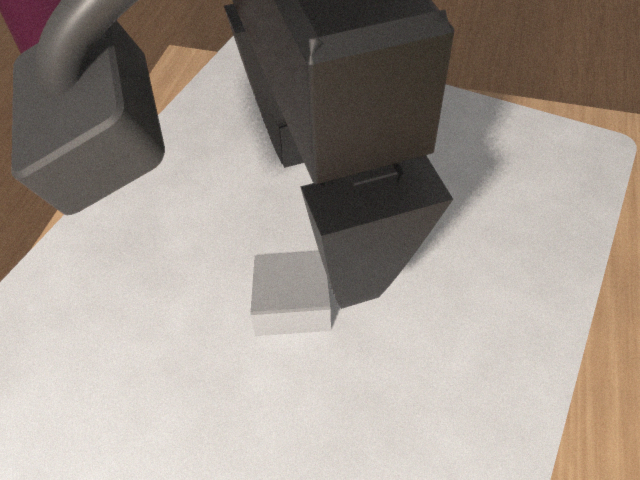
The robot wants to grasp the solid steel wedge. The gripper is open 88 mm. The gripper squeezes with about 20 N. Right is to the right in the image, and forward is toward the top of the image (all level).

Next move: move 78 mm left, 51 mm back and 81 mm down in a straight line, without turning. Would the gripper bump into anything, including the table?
Yes
